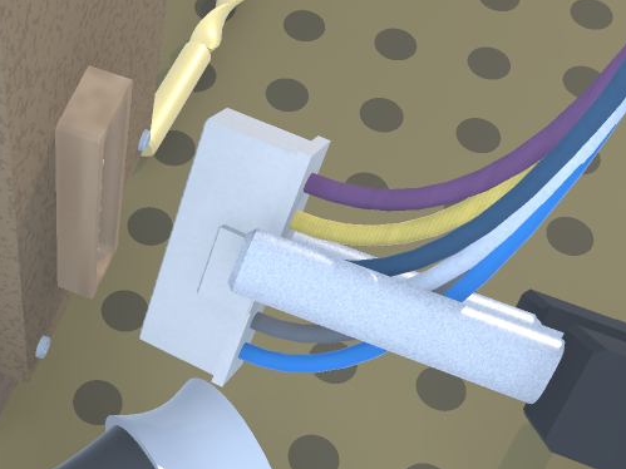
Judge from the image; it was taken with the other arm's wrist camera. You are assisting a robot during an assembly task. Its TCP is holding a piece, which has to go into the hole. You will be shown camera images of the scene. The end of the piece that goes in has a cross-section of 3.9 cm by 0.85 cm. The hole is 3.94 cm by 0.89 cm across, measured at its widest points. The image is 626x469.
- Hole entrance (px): (110, 202)
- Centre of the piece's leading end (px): (179, 229)
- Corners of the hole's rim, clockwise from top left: (128, 94), (114, 248), (95, 288), (104, 141)
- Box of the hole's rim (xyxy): [95, 94, 128, 288]
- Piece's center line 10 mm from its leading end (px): (235, 254)
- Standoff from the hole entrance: 11.6 mm
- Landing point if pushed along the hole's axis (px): (112, 206)

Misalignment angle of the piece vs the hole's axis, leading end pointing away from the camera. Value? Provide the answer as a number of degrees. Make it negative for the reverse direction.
+9

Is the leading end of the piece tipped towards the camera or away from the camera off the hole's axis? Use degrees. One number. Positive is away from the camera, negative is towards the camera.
+9

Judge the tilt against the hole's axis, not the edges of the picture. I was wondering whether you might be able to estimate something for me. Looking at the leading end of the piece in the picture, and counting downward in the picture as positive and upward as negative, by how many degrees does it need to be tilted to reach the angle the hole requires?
+4°

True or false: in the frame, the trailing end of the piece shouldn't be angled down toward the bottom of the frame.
True

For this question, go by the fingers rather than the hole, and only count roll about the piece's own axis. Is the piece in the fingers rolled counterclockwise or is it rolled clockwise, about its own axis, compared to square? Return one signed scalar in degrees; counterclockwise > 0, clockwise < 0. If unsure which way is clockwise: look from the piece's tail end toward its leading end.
+18

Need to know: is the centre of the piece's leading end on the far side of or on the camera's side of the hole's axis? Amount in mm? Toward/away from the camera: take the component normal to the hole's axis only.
Far side, 3.0 mm

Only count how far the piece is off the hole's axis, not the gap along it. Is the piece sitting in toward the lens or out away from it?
out

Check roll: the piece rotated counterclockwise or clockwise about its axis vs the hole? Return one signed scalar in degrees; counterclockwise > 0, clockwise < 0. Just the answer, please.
-31
